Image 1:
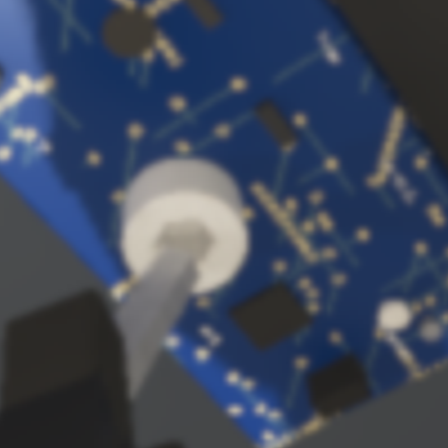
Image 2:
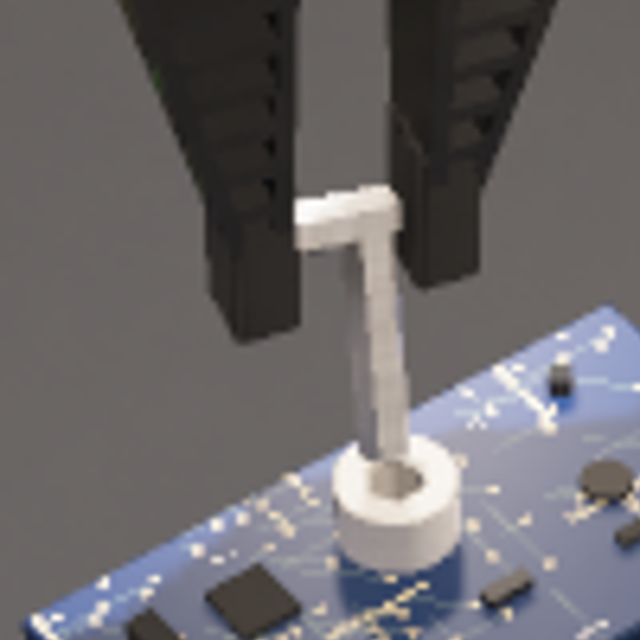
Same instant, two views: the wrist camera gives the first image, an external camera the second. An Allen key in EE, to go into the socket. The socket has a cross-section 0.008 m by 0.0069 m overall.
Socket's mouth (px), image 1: (185, 246)
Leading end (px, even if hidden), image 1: (177, 266)
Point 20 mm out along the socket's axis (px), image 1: (191, 339)
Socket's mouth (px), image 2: (394, 476)
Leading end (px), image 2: (385, 454)
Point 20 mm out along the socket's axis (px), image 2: (388, 367)
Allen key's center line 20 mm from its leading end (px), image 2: (373, 313)
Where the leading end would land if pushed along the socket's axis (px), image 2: (386, 470)
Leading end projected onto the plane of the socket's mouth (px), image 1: (176, 253)
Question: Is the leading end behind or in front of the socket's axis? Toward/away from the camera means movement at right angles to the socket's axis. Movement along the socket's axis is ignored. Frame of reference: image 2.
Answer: Behind
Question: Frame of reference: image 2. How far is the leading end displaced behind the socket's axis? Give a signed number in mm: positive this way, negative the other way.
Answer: 1.3
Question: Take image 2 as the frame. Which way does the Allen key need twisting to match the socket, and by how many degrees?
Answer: Counterclockwise, 14°
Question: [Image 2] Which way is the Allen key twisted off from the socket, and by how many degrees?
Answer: Clockwise, 14°
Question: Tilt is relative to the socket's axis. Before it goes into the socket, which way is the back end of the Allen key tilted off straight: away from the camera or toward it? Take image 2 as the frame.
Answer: The back end is tilted 21° away from the camera.
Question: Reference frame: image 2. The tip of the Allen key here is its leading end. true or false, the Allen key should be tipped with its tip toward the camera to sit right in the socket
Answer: false
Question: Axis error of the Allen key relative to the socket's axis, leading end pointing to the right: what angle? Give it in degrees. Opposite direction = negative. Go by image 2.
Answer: 1
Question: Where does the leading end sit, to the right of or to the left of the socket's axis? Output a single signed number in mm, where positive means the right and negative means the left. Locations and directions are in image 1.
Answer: -1.3
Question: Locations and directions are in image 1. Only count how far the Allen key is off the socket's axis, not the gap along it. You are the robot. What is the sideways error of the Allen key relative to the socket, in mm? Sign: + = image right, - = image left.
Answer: -1.3 mm
